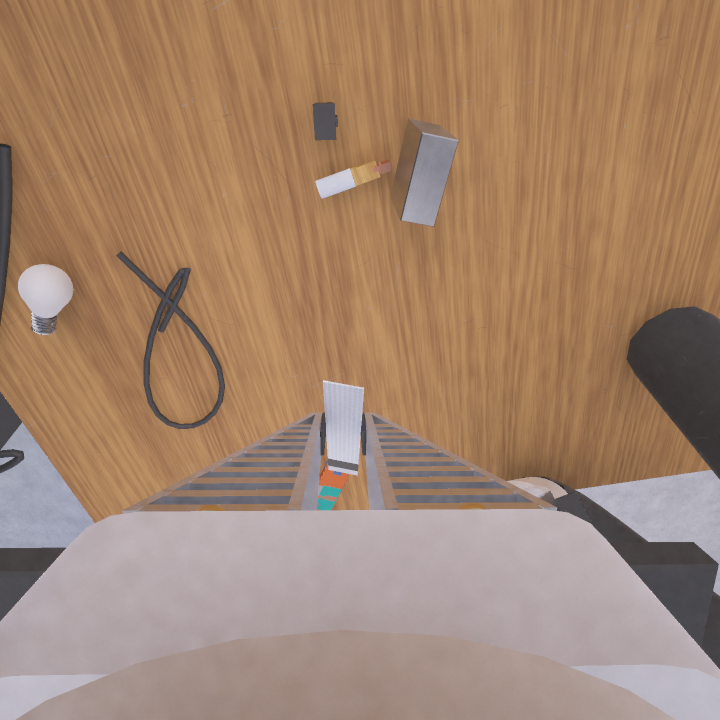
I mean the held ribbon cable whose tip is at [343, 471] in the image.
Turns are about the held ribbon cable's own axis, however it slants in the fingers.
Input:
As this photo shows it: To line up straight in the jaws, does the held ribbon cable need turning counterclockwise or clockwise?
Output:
Counterclockwise

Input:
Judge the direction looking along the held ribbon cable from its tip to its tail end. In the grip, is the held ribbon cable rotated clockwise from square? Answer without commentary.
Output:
No
